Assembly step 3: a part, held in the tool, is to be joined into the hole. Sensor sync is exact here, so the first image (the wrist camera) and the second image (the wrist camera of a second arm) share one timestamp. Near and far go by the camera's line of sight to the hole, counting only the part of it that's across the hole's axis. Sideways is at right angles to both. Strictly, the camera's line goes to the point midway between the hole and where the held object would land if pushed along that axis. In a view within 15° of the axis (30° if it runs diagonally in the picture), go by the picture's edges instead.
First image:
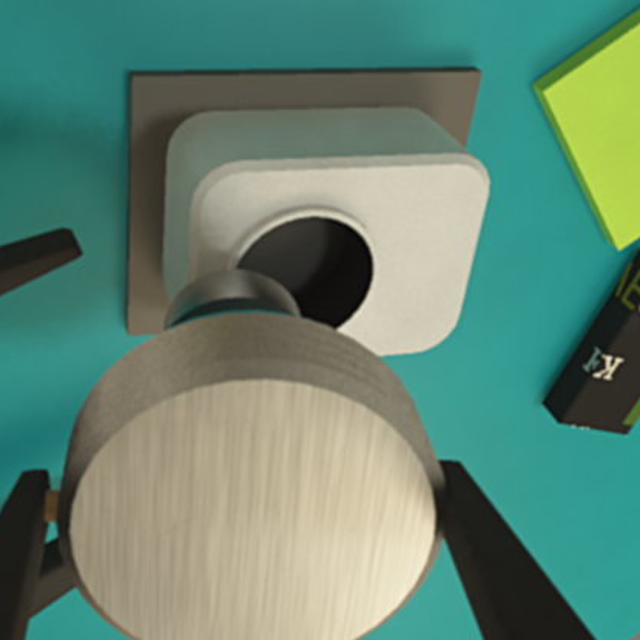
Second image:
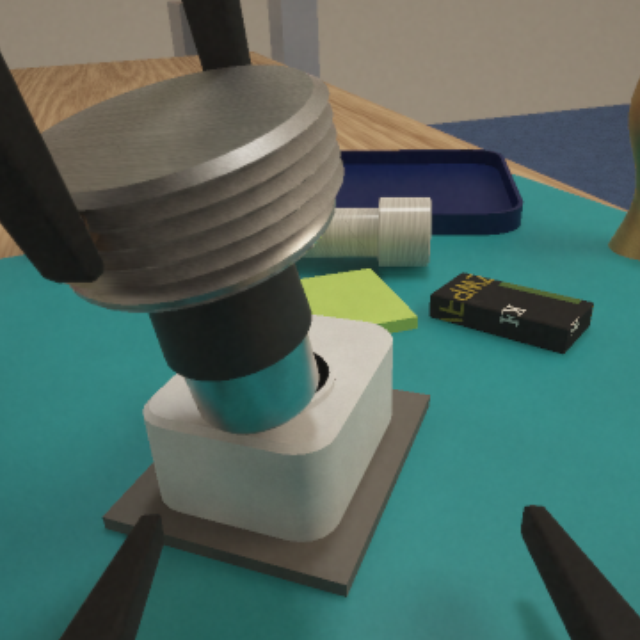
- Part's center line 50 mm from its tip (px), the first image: (247, 478)
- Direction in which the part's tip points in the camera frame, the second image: [0.21, 0.75, 0.63]
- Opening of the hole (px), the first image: (303, 282)
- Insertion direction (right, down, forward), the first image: [-0.21, -0.51, 0.83]
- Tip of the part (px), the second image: (259, 391)
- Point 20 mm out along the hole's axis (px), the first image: (333, 335)

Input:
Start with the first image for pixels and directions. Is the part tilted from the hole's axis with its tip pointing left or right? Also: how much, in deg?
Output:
Right, 7°

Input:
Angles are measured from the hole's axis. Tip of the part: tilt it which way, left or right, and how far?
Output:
7° to the left
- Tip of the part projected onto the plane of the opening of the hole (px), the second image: (261, 413)

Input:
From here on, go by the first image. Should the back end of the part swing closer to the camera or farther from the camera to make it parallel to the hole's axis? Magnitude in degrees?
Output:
Farther, 10°

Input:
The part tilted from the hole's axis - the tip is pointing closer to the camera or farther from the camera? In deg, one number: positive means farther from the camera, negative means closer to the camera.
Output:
+10
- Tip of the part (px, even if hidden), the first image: (232, 329)
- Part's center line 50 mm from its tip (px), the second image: (187, 192)
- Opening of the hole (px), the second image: (267, 373)
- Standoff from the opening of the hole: 6 mm
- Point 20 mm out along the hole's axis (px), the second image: (260, 304)
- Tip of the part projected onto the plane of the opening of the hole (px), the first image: (225, 313)
